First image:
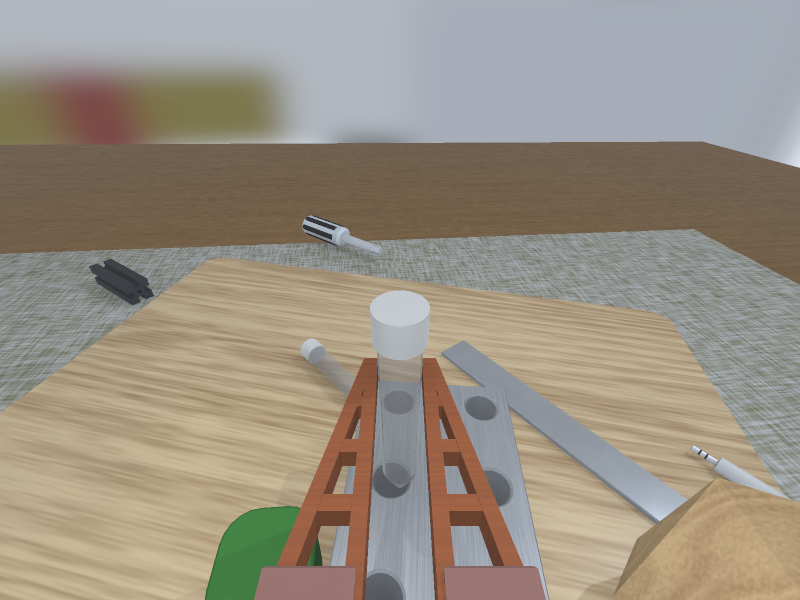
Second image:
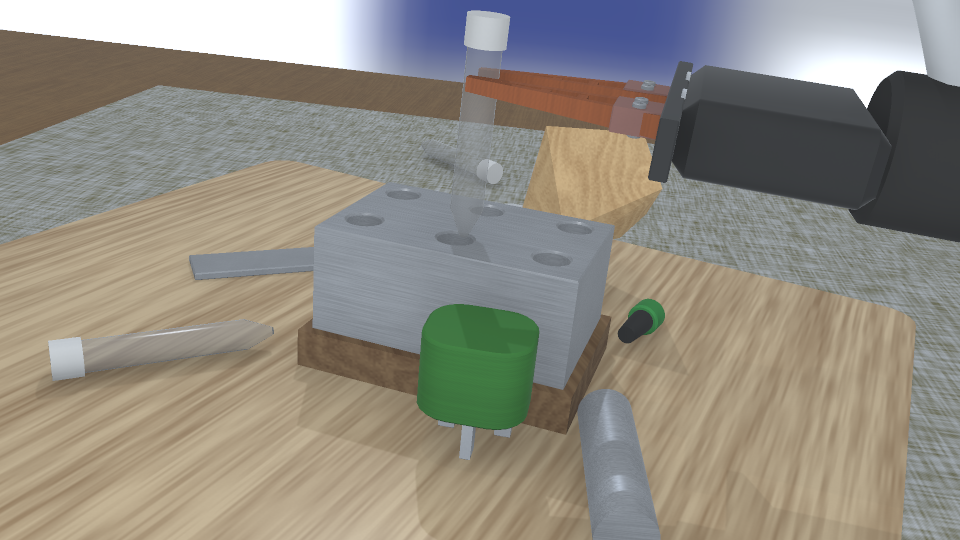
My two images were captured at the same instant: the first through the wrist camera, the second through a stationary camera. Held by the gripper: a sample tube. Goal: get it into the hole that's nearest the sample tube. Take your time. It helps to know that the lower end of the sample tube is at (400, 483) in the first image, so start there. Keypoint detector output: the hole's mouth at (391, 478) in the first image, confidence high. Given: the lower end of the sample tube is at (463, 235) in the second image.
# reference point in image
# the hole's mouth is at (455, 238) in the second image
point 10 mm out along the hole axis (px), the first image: (391, 463)
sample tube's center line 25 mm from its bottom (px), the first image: (400, 446)
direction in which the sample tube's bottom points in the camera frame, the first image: [0.00, 0.81, 0.58]
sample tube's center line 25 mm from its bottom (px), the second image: (470, 177)
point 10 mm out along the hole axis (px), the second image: (457, 214)
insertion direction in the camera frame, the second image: [-0.09, 0.92, 0.38]
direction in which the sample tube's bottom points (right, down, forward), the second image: [-0.11, 0.91, 0.41]
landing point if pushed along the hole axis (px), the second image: (463, 236)
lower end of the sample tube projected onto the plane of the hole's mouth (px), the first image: (400, 484)
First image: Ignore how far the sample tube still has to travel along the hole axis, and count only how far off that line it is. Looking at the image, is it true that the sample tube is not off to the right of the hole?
No
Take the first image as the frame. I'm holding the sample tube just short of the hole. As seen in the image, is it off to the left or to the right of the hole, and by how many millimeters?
To the right, 4 mm
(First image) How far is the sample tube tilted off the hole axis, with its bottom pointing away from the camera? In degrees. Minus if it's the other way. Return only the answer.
2
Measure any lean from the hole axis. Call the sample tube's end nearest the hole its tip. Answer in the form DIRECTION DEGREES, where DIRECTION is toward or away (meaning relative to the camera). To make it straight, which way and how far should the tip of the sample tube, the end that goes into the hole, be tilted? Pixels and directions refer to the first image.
toward 2
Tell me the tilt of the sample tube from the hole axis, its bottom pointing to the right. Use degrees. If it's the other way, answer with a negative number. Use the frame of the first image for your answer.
1
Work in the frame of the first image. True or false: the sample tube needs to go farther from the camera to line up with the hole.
True
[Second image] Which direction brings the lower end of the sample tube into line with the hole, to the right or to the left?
left
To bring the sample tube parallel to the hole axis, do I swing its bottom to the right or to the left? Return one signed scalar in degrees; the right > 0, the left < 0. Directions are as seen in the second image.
1
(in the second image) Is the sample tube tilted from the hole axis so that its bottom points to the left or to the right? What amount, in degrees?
left, 1 degree
